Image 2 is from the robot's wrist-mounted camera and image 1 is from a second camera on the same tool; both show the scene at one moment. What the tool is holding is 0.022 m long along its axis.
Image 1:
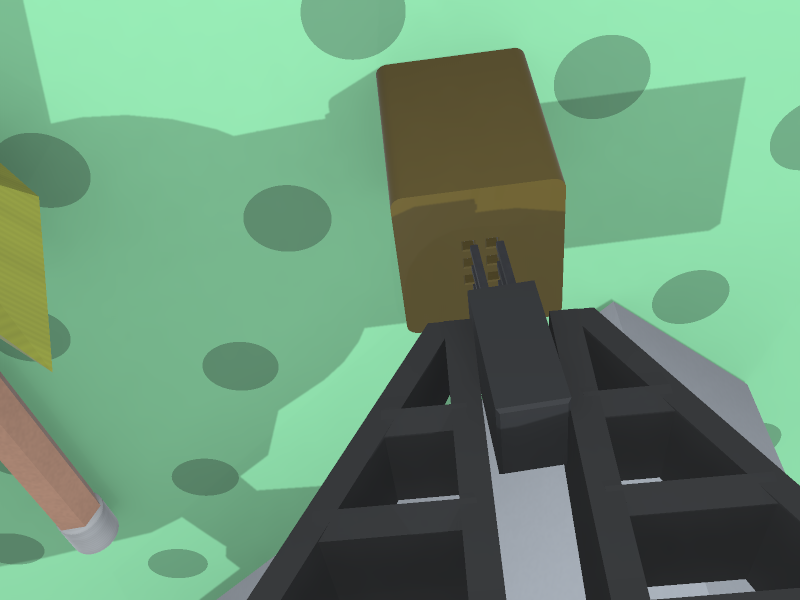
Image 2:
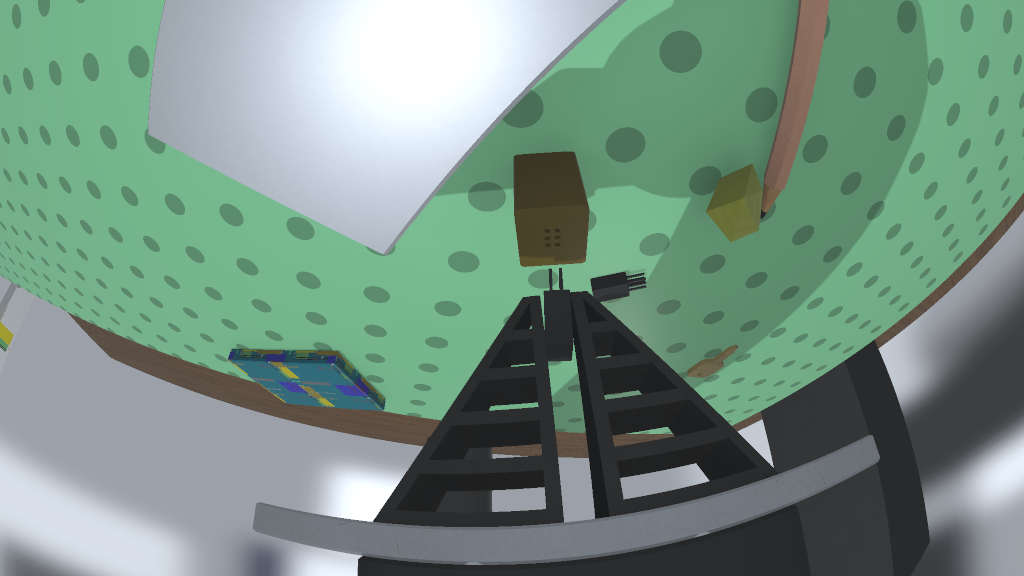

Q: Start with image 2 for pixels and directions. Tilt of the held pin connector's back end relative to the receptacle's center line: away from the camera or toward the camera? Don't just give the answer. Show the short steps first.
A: If it were straight, the held pin connector would be seen about 50° from end-on
It's seen about 53° from end-on
Its back end leans 53 - 50 = 3° away from the camera, so its tip points toward the camera
Final answer: Away

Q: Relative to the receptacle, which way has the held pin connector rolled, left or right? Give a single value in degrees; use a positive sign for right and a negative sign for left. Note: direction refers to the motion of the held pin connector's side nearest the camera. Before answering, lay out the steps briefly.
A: Across its tip, its midline runs from (548, 275) to (561, 275)
Matched to the receptacle, that would run from (548, 275) to (561, 275)
So it's rolled about 0°
Final answer: 0

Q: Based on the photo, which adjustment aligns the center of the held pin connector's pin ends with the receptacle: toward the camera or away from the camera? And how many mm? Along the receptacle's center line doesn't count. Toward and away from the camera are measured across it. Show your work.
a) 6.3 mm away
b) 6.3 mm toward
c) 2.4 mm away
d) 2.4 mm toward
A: Image 2: tip at (555, 275), receptacle at (552, 238)
Image 1: tip at (488, 265), receptacle at (481, 261)
Let g be the gap along the axis, d the offset away from image 2's camera, and s the offset to the right in image 2
s ≈ -0.3 mm
In image 2 it looks 9.4 mm out along the axis: 0.7 g + 0.71 d = 9.4
In image 1 it looks 0.5 mm out along the axis: 0.7 g - 0.71 d - 0.03 s = 0.5
Solving: g = 7.1 mm, d = 6.3 mm
Final answer: b
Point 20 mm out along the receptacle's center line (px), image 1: (510, 408)
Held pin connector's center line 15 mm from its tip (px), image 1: (518, 377)
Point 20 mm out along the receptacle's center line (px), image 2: (559, 302)
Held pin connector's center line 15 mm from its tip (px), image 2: (557, 327)
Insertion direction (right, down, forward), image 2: [0.00, -0.79, 0.62]
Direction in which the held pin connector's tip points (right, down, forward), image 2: [0.03, -0.82, 0.58]
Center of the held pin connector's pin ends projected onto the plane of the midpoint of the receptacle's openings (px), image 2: (553, 255)
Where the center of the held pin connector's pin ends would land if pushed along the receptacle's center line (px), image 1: (478, 218)
